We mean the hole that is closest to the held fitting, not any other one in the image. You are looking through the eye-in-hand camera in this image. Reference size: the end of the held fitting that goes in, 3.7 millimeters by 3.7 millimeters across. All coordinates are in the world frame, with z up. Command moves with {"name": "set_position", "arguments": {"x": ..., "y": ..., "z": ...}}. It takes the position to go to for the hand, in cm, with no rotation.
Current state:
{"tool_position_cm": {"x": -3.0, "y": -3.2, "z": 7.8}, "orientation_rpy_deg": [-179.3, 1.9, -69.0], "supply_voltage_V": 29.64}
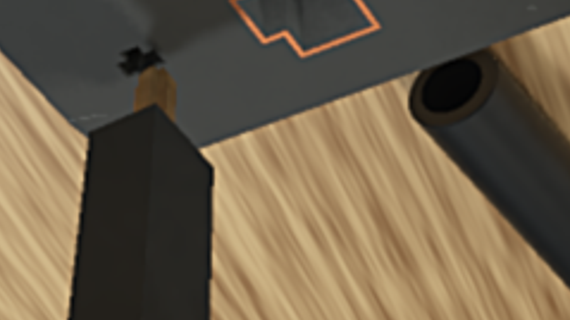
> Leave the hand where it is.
{"name": "set_position", "arguments": {"x": -3.0, "y": -3.2, "z": 7.8}}
